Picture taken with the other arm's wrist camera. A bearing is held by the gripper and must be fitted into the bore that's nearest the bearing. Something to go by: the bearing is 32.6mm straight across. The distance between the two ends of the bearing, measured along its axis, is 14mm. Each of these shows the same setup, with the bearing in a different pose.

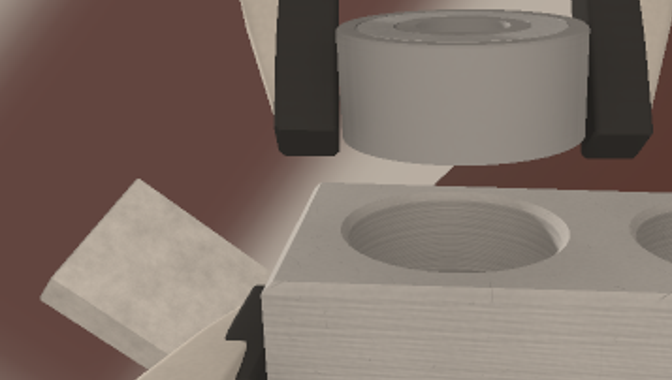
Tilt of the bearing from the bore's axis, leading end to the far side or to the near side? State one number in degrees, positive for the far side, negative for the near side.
-1
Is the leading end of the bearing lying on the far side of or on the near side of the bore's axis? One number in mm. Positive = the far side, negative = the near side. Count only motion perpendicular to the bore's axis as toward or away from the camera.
-11.1
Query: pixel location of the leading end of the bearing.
(464, 132)
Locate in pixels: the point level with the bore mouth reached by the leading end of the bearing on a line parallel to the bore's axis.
(460, 255)
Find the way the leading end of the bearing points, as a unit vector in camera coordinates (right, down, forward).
[0.01, 0.91, 0.42]

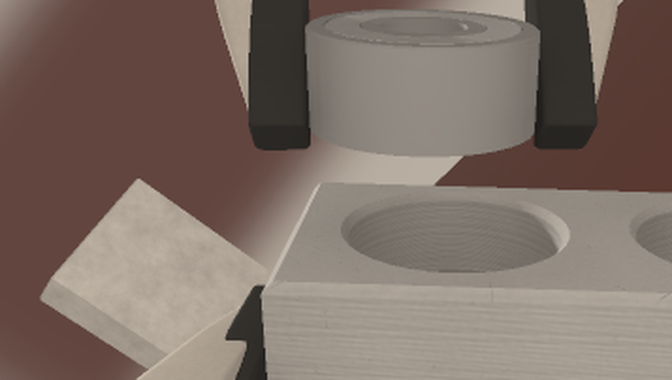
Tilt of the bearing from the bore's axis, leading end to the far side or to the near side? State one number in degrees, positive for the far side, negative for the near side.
0
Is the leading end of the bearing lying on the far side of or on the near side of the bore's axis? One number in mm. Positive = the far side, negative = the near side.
-0.6
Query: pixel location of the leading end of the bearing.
(423, 125)
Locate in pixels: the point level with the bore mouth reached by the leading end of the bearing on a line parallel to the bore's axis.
(422, 228)
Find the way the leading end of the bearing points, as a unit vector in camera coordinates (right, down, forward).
[-0.03, 0.90, 0.44]

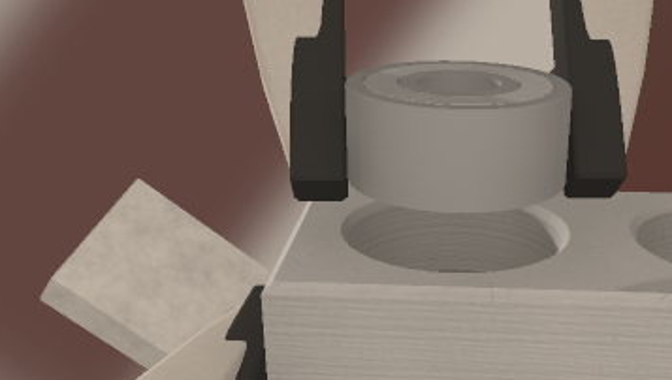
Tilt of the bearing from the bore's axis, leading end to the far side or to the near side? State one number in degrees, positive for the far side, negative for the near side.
0
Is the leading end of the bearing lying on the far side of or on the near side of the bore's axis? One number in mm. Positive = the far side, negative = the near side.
0.0
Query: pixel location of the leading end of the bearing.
(456, 176)
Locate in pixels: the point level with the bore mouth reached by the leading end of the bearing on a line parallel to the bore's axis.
(455, 227)
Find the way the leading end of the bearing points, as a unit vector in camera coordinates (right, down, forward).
[-0.03, 0.90, 0.44]

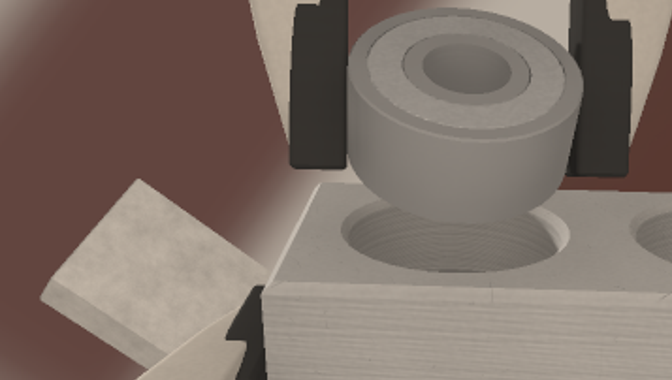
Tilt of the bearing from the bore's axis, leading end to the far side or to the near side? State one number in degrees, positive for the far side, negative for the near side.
21
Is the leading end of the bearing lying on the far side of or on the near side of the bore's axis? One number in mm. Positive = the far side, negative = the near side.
0.0
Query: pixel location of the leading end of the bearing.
(457, 149)
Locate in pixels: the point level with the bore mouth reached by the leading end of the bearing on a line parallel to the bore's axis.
(455, 227)
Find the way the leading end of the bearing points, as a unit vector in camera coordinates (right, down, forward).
[-0.10, 0.68, 0.73]
